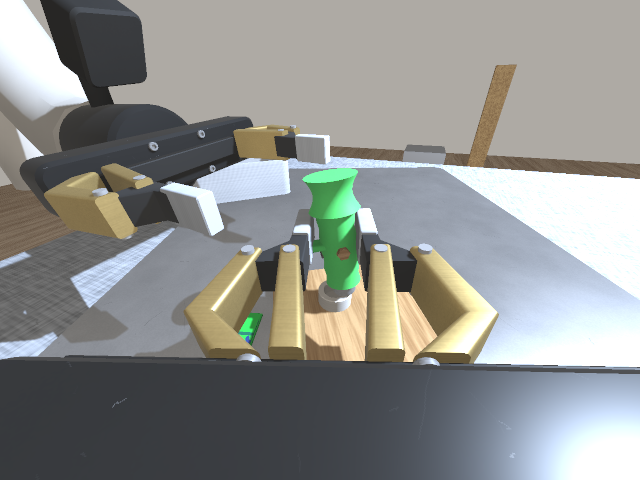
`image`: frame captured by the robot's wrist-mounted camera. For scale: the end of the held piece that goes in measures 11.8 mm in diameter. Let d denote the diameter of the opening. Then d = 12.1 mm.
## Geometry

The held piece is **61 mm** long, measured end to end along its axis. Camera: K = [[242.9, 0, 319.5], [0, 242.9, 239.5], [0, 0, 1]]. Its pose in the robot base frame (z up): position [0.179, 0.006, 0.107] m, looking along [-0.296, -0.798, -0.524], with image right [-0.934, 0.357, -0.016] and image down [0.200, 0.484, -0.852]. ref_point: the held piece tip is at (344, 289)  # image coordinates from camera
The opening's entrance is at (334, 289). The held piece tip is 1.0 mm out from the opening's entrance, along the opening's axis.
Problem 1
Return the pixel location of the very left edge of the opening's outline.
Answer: (323, 288)
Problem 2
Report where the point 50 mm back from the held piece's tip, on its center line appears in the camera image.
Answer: (333, 200)
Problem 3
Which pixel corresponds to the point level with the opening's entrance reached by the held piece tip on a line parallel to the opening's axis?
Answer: (344, 290)
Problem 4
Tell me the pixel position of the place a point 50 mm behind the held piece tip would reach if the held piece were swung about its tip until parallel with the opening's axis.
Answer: (348, 202)
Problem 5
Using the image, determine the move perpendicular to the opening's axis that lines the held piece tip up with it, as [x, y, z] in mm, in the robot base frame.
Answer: [4.3, -2.8, 0.0]
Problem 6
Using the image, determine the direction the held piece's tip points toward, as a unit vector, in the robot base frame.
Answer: [-0.09, 0.12, -0.99]
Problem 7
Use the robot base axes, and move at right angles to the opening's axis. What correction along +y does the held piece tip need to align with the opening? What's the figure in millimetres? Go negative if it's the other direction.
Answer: -3
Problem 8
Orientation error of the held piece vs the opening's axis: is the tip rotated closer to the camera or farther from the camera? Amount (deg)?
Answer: Closer, 4°
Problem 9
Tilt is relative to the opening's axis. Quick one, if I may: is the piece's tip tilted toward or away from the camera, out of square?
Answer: Toward
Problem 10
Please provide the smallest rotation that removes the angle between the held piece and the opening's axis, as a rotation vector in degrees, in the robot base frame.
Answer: [-7, -5, 0]
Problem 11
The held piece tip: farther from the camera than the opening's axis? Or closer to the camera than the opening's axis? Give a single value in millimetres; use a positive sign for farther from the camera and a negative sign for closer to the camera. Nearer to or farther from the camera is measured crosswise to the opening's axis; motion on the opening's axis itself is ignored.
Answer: -1
